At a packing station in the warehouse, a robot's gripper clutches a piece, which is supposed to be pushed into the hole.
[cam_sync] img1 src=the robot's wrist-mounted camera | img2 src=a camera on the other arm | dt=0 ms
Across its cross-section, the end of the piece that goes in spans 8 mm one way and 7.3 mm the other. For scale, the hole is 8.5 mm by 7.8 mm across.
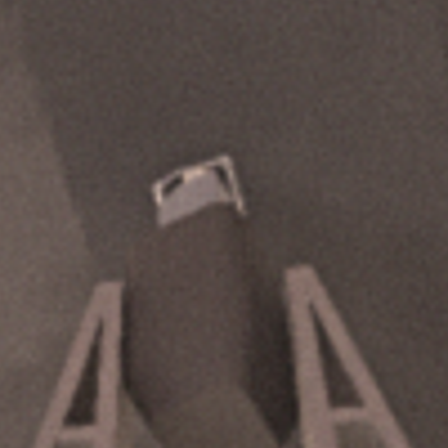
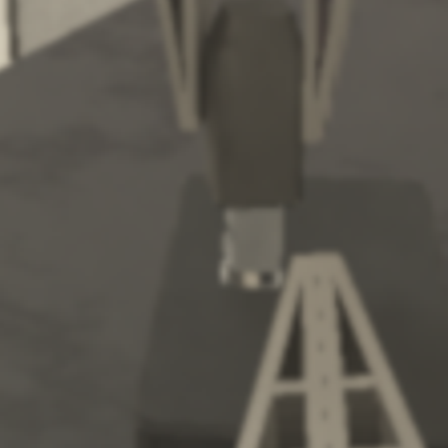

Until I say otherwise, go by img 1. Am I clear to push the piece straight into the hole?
Not yet. Twist the piece 14 deg clockwise, as seen from its back end. Then push it straight in.
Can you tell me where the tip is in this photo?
(200, 210)
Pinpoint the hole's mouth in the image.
(199, 203)
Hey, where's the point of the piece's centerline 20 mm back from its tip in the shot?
(206, 309)
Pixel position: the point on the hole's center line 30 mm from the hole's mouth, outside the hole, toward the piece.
(210, 358)
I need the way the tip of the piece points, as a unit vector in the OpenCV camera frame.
[0.04, -0.46, 0.89]
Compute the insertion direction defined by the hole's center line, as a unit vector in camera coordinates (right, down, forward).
[0.03, -0.46, 0.89]
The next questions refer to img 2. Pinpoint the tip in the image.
(251, 261)
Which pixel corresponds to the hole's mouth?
(251, 272)
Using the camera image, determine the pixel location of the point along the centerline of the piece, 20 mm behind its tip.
(254, 141)
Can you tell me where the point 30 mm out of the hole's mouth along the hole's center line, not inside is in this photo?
(254, 90)
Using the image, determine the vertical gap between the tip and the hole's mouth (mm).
2
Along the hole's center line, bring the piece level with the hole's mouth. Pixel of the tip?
(251, 272)
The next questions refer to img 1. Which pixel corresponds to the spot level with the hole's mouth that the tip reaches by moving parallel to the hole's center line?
(200, 202)
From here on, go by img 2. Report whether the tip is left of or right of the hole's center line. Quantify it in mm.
0 mm
